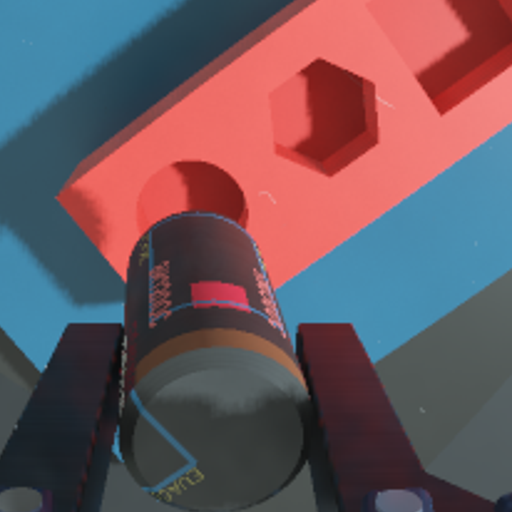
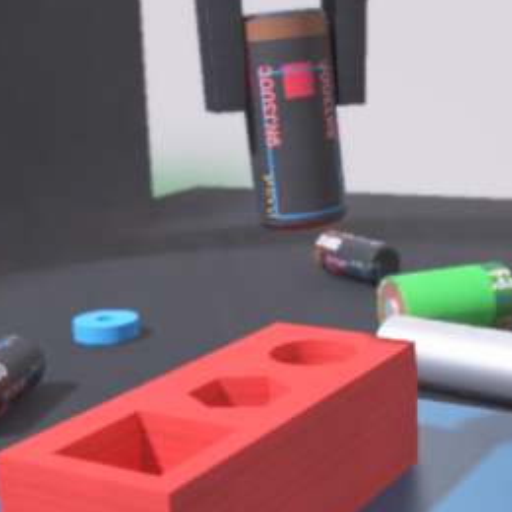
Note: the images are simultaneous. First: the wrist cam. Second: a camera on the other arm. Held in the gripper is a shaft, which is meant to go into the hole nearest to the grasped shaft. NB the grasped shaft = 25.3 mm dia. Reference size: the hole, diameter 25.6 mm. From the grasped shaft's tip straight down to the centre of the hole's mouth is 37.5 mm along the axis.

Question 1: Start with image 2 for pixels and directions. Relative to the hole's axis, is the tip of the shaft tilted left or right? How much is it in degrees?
right, 4 degrees
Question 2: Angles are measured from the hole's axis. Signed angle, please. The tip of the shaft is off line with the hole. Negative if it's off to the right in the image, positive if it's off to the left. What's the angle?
-4°
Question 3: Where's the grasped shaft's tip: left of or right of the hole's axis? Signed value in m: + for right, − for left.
-0.001
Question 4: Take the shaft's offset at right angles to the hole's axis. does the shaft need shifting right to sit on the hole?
yes
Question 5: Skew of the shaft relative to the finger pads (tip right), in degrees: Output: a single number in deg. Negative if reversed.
4
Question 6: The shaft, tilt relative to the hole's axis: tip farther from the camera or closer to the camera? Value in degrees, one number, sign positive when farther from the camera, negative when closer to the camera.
-1
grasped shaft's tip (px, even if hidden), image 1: (195, 271)
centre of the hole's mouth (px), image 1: (191, 215)
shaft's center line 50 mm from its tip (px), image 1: (214, 411)
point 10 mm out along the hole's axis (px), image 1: (190, 227)
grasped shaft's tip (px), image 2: (303, 222)
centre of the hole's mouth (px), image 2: (313, 352)
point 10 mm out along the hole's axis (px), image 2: (312, 318)
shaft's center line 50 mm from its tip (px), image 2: (282, 41)
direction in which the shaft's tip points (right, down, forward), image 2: [0.11, 0.98, 0.18]
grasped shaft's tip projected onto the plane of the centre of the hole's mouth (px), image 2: (308, 352)
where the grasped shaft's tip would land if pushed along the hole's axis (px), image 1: (197, 217)
